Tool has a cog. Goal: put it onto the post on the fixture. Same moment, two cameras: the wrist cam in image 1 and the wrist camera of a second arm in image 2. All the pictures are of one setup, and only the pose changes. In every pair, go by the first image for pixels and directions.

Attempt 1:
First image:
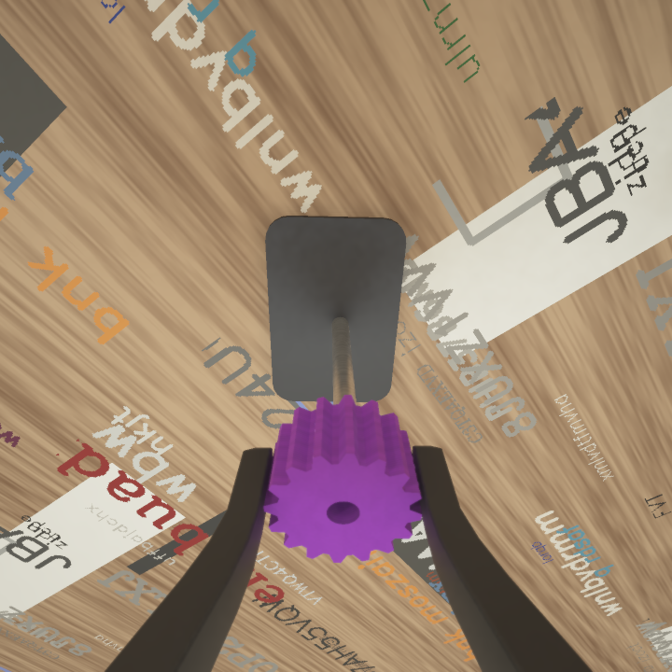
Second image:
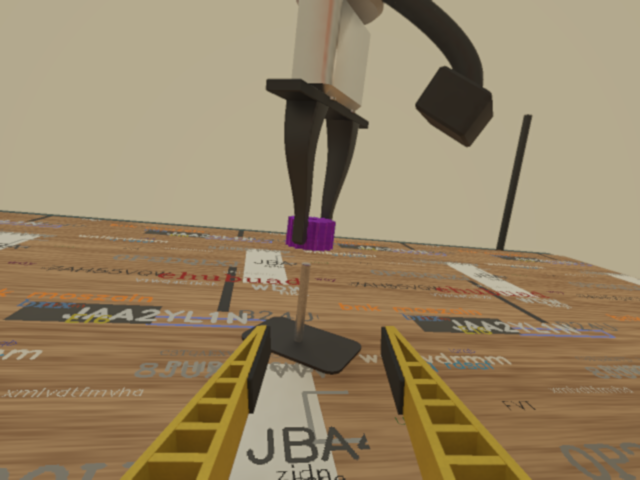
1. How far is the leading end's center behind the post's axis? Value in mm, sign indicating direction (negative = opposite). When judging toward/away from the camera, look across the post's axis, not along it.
-0.1
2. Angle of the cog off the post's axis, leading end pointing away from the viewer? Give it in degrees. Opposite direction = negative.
0
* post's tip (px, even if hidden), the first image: [345, 417]
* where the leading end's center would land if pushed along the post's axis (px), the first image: [340, 417]

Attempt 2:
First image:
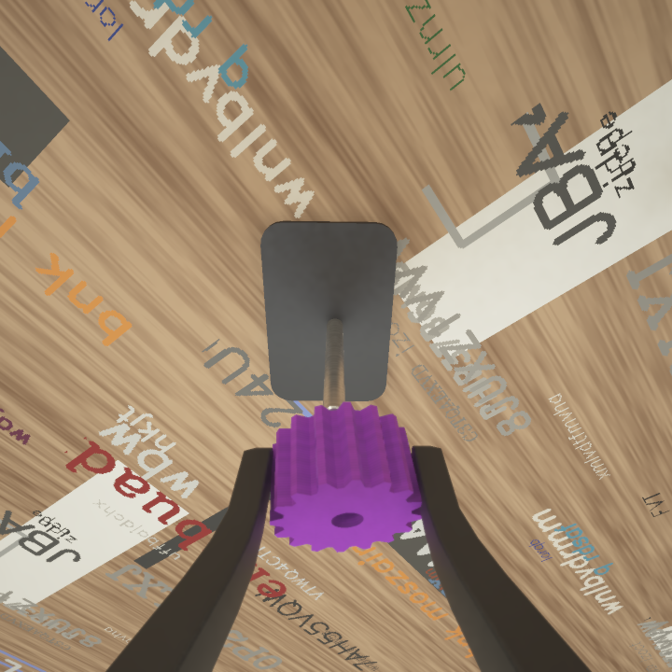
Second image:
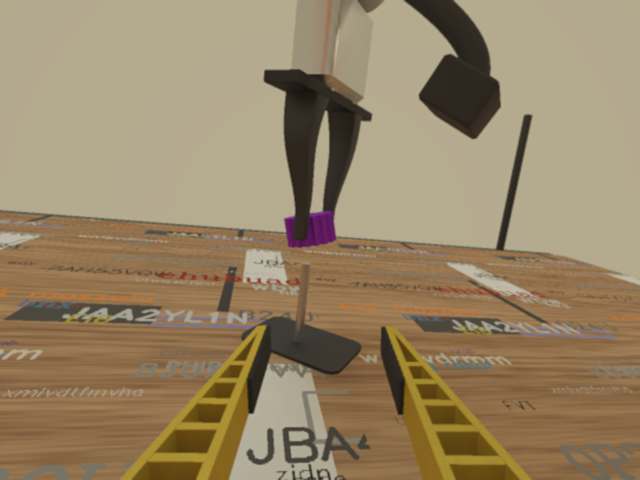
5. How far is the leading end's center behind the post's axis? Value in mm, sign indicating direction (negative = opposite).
-3.7
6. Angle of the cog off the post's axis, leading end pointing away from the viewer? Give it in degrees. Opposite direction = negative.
-14
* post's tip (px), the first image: [333, 416]
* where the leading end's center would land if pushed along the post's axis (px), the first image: [339, 405]

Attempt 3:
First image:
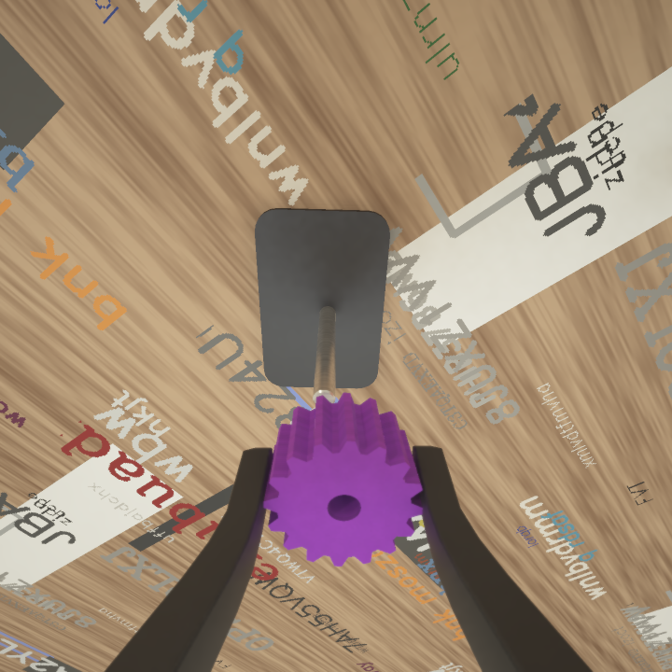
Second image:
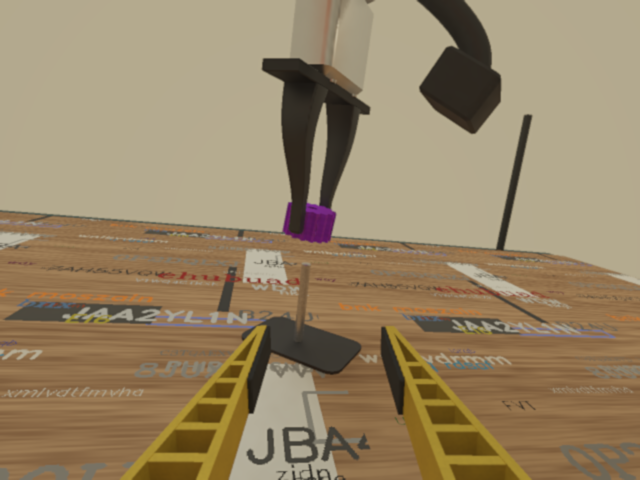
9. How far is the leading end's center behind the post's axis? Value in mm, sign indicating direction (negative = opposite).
-0.3
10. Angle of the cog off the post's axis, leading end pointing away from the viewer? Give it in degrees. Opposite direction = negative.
8
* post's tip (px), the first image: [323, 400]
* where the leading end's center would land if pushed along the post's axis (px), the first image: [340, 399]

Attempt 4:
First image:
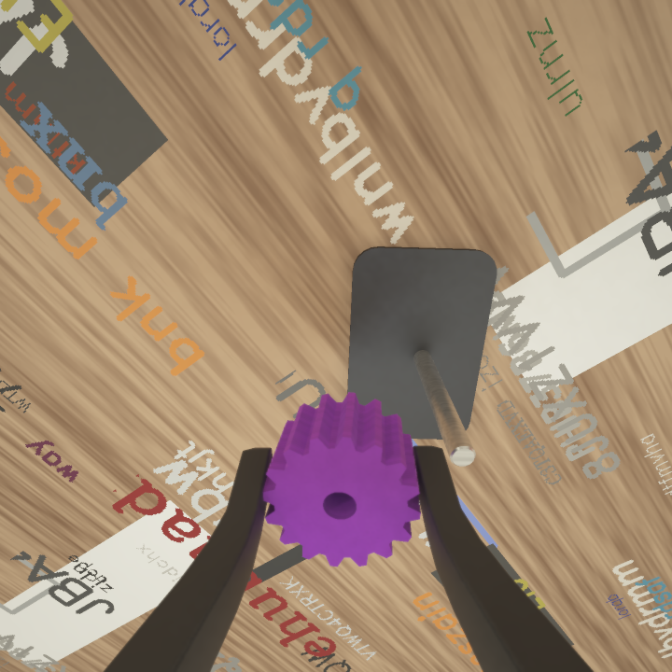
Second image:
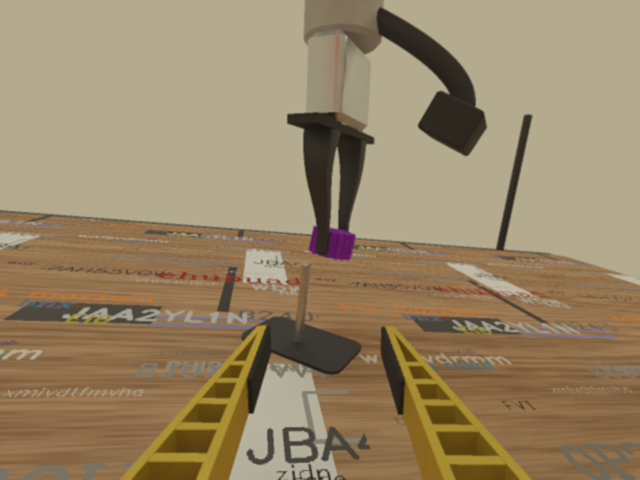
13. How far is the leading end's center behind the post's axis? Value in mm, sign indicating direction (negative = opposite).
-10.5
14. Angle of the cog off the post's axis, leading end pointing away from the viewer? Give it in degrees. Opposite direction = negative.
5
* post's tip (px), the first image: [463, 457]
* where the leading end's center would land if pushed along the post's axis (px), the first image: [345, 446]

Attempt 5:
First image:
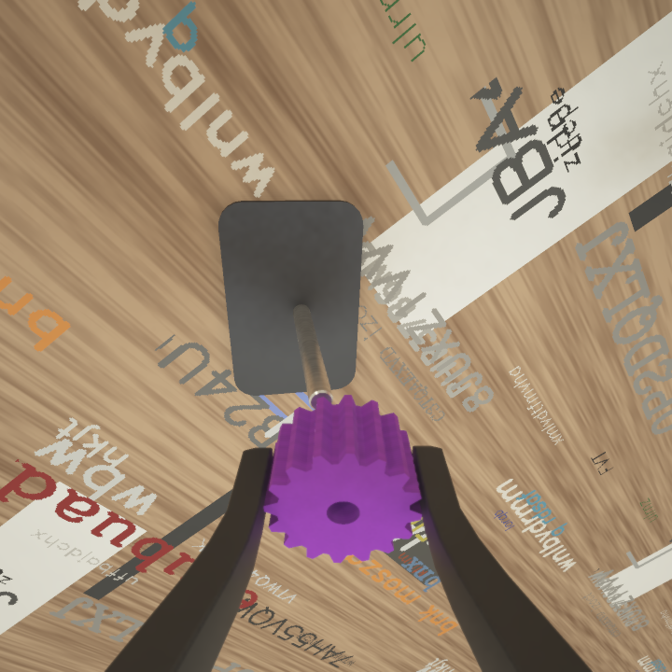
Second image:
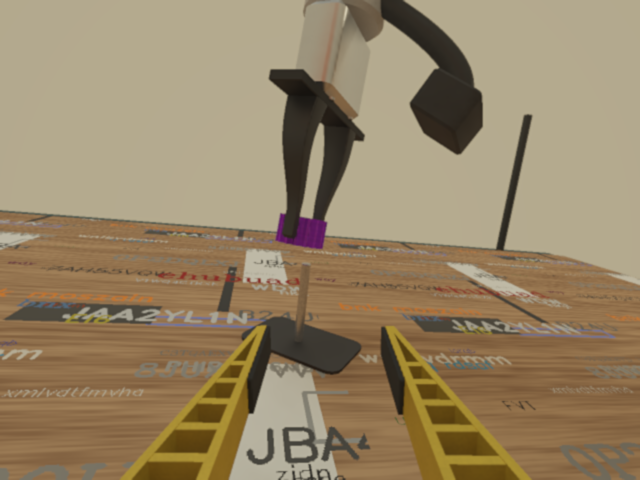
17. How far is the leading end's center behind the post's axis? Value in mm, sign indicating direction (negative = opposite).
5.9
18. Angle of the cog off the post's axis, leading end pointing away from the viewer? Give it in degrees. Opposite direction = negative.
2
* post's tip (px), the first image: [321, 401]
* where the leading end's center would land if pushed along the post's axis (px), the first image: [333, 416]

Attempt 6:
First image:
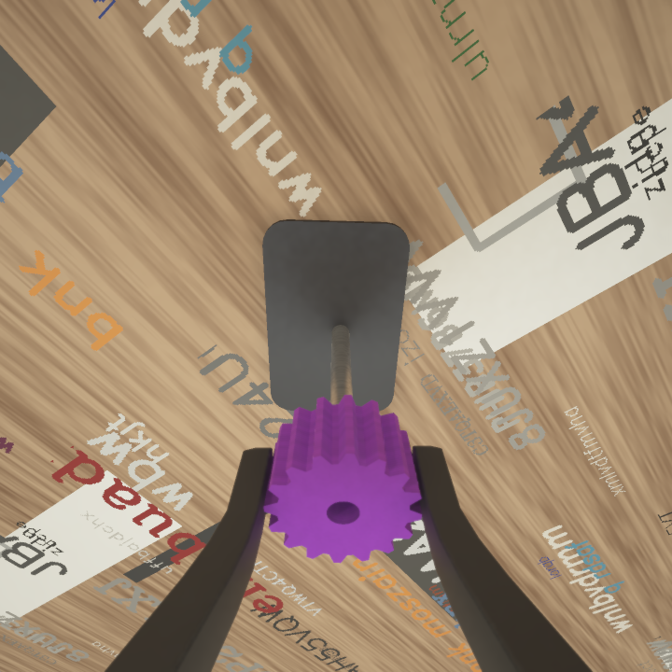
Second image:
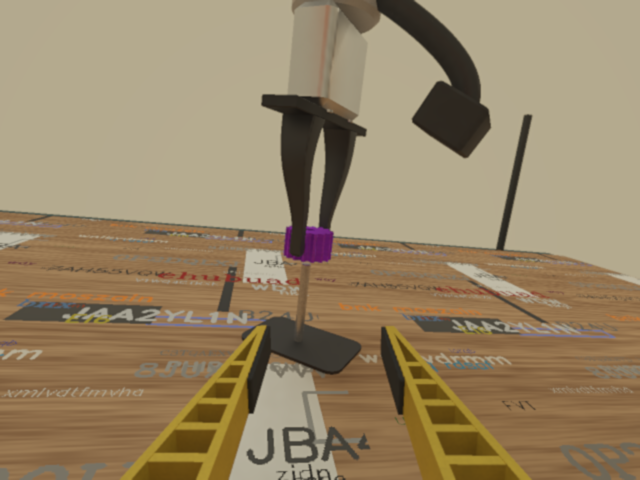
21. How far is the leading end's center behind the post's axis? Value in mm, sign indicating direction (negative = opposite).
0.0
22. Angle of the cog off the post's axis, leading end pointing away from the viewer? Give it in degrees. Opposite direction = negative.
0
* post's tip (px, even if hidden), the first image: [342, 435]
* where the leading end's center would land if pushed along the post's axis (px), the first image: [342, 435]
